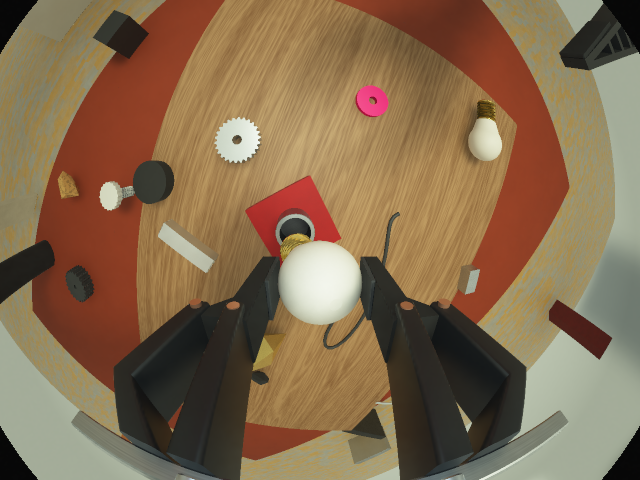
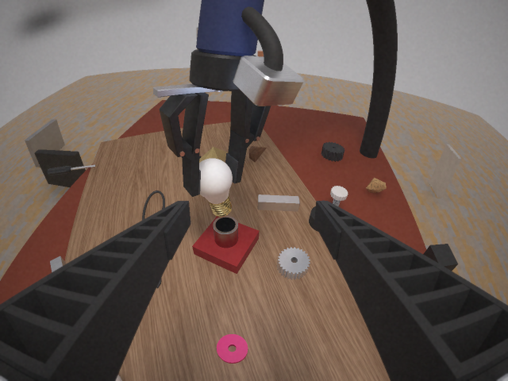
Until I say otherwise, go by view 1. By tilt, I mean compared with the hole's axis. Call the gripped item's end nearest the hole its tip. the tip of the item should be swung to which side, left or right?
right
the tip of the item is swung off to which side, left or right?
left
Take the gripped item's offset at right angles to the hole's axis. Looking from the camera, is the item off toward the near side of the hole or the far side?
Far side
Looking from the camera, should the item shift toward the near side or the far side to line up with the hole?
Near side
